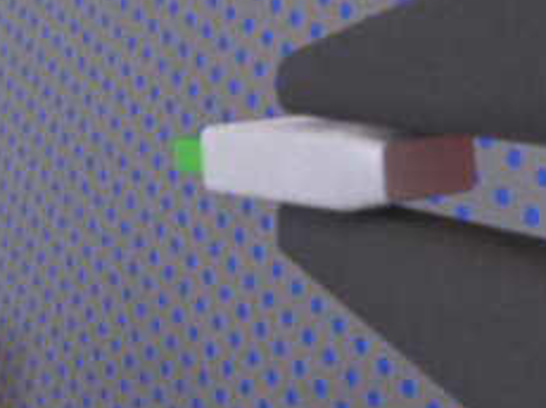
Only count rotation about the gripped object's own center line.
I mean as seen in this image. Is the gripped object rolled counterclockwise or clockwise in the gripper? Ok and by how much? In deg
Counterclockwise, 4 deg
